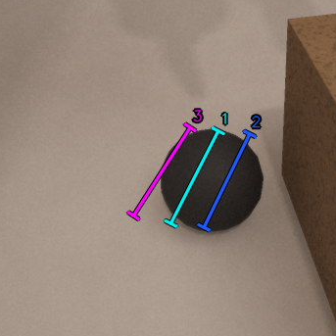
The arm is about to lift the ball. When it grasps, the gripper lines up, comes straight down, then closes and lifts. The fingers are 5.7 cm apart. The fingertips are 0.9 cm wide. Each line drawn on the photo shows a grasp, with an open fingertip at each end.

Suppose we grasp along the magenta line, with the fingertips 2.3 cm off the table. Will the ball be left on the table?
Yes.
